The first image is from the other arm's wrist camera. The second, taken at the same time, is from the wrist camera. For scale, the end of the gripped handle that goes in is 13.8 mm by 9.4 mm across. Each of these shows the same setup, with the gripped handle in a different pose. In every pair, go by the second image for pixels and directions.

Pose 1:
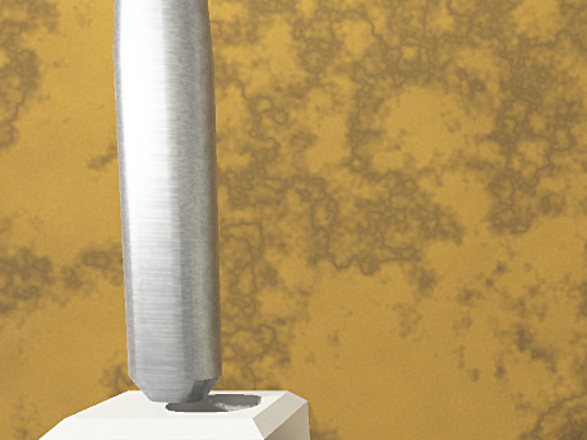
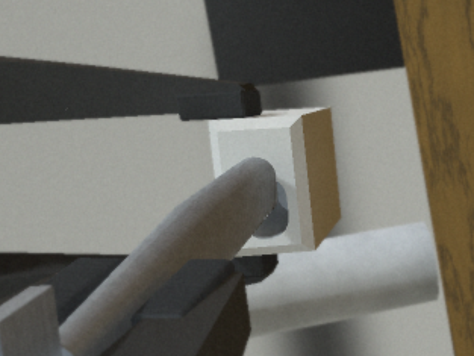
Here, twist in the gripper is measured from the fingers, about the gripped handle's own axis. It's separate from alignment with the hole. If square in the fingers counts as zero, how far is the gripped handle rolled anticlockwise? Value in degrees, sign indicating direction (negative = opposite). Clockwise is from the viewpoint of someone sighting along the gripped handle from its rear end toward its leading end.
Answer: 1

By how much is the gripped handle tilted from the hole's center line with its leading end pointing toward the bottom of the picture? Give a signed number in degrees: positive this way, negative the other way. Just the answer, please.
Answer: -2

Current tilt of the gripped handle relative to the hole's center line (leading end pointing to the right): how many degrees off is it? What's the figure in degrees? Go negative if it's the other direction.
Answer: -3
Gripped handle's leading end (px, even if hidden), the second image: [258, 183]
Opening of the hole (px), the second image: [264, 208]

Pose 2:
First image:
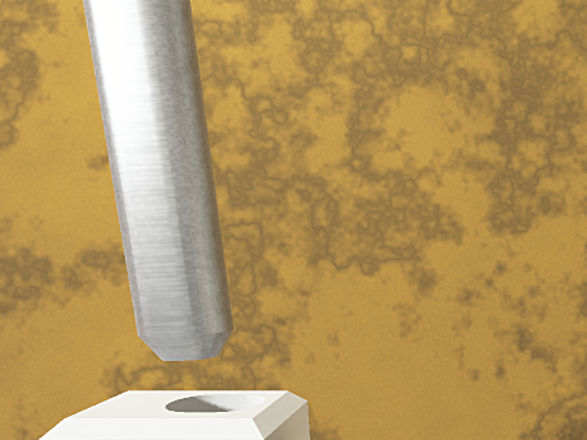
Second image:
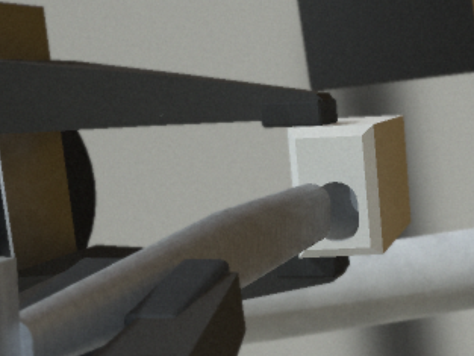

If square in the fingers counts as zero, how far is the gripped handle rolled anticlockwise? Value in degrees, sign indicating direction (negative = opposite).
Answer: 0

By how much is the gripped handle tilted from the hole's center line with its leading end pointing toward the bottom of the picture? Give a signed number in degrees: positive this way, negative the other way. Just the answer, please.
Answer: 3

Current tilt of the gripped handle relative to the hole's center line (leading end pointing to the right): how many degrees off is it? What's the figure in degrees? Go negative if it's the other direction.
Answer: 0
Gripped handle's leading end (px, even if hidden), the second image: [315, 210]
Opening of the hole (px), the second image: [336, 212]

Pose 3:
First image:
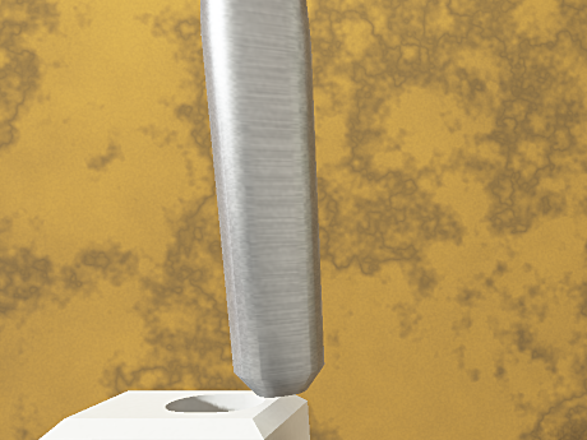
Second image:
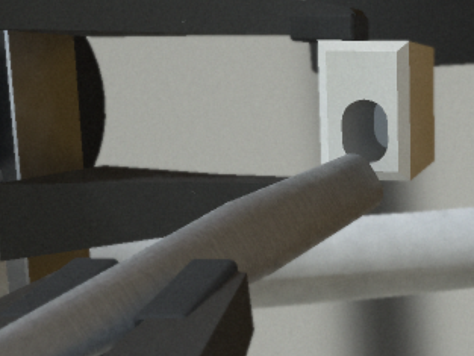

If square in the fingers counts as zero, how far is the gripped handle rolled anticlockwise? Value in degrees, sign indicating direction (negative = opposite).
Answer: 31

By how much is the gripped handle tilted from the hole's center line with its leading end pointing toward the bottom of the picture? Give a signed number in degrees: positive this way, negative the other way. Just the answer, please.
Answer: -3

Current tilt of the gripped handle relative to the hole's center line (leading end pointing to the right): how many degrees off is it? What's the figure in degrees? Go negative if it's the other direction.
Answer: 9
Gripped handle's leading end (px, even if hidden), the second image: [364, 179]
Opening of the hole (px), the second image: [364, 132]
